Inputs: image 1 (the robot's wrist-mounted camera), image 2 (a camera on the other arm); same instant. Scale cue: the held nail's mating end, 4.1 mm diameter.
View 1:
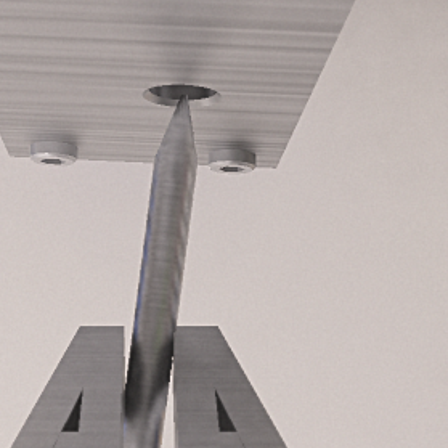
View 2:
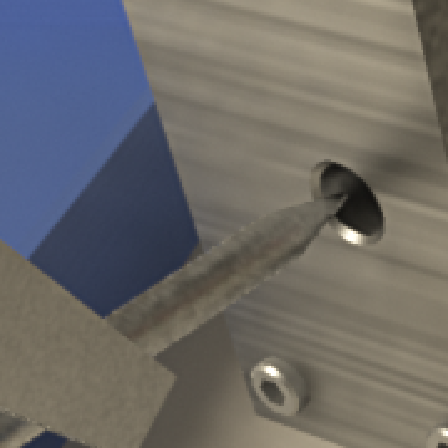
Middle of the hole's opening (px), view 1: [182, 96]
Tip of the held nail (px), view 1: [184, 95]
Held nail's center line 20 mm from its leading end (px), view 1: [157, 308]
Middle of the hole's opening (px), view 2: [346, 203]
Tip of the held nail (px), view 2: [344, 195]
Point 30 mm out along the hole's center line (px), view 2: [23, 417]
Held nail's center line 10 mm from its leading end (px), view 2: [242, 262]
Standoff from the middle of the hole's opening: 0 mm
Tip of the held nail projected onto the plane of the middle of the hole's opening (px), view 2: [345, 194]
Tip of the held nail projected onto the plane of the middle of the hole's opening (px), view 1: [184, 93]

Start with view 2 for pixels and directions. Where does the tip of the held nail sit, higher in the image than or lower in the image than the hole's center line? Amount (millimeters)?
1 mm higher

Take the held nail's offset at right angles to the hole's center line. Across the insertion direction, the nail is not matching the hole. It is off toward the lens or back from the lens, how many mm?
Toward the lens, 1 mm.

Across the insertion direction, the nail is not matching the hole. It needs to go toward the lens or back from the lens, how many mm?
Back from the lens, 1 mm.

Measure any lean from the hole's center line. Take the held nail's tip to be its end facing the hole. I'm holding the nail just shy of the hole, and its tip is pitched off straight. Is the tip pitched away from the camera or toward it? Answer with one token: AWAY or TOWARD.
TOWARD

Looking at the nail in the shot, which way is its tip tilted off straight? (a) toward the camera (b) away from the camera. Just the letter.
a

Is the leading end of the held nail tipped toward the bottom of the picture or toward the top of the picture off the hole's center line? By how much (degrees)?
0°
